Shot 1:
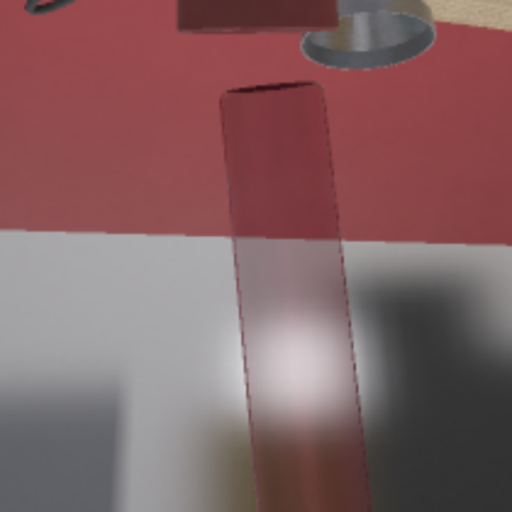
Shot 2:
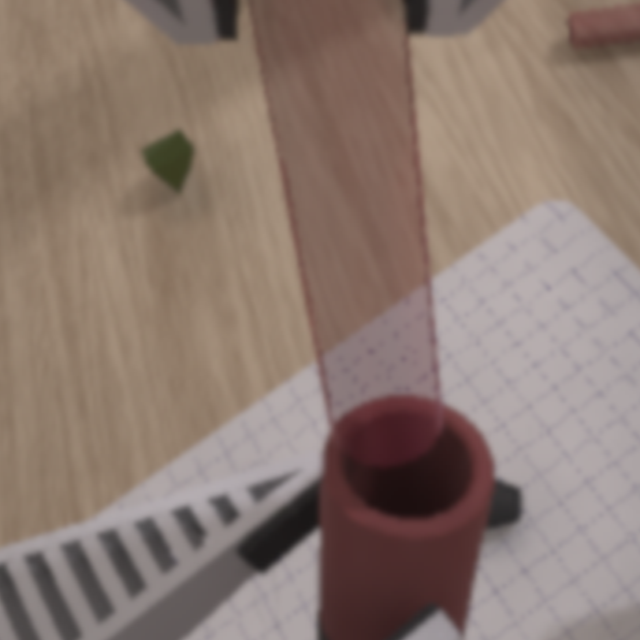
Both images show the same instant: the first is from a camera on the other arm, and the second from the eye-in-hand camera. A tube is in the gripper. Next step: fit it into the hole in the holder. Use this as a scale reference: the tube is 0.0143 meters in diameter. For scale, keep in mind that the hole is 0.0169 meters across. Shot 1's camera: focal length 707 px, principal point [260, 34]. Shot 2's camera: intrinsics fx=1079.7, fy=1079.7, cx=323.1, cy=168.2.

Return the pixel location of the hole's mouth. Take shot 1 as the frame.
[257, 32]
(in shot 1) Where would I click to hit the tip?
[270, 87]
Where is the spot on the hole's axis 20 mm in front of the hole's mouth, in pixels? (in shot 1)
[260, 175]
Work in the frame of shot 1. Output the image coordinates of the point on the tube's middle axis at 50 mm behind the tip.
[311, 483]
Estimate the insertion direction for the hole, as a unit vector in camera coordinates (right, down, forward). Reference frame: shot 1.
[-0.02, -1.00, 0.02]
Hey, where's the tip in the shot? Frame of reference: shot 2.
[386, 423]
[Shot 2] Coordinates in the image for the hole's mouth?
[408, 460]
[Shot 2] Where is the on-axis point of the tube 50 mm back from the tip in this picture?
[340, 94]
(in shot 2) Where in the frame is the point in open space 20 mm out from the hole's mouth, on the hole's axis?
[419, 355]
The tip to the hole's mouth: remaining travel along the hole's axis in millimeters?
7.6 mm
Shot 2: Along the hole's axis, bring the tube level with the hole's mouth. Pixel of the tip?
[383, 460]
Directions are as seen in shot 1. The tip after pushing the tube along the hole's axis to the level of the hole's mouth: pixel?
[269, 31]
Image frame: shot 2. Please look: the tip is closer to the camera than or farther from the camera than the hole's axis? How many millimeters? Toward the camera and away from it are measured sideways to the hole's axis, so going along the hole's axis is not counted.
Closer, 0.6 mm
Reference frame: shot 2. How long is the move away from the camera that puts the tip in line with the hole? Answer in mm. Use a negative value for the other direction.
+0.6
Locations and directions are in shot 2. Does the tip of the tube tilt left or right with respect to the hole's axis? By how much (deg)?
Right, 8 degrees
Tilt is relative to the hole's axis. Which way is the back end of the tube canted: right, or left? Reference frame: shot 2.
It's canted left.
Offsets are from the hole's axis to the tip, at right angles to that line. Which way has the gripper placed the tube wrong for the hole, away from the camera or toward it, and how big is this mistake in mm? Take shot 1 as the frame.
Toward the camera, 2.8 mm.
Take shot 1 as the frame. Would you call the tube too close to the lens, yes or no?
Yes
